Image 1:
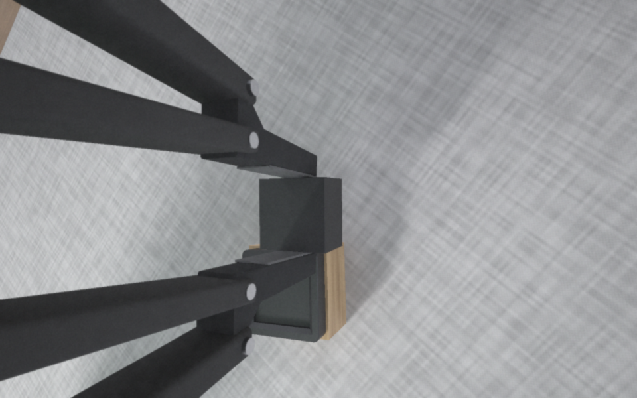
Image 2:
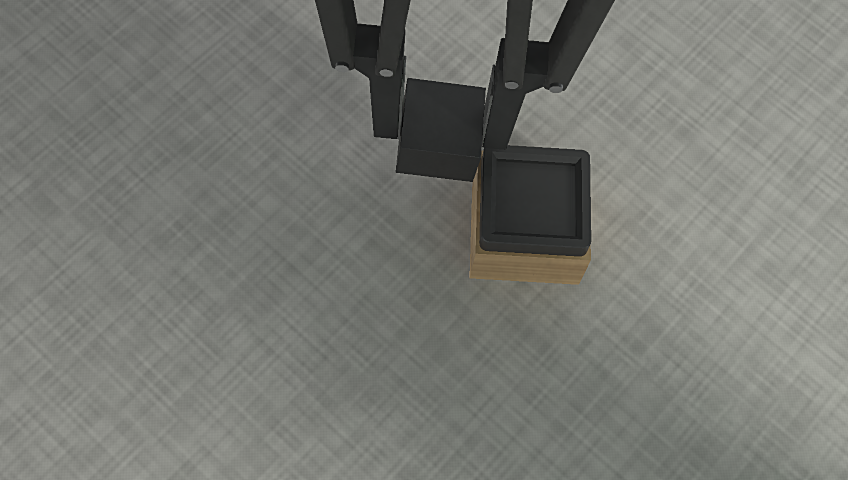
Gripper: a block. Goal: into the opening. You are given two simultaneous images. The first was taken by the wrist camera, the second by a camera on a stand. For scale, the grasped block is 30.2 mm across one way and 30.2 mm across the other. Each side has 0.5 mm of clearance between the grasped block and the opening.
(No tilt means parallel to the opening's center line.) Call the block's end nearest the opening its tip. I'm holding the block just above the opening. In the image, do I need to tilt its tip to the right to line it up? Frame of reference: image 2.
Yes

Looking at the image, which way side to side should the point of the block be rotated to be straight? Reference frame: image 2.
Right

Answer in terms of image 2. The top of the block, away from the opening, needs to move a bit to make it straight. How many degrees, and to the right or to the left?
3° to the left

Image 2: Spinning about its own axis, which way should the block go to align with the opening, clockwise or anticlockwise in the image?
It should go anticlockwise.

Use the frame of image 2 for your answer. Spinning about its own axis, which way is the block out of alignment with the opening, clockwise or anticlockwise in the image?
It's out clockwise.

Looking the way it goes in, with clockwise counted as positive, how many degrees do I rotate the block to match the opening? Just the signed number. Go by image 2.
-2

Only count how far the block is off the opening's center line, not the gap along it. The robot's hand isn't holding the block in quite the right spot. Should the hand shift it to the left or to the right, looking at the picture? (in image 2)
It should shift it to the right.

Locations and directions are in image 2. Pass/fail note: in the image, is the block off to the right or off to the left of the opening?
Off to the left

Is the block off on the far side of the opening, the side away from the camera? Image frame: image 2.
Yes

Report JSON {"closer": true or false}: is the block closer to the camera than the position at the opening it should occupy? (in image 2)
{"closer": false}
